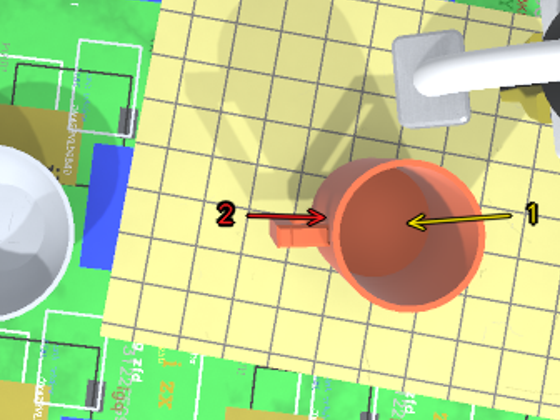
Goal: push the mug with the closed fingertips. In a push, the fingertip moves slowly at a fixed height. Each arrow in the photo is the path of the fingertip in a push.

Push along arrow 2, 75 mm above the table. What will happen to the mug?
It slides along with almost no turn.
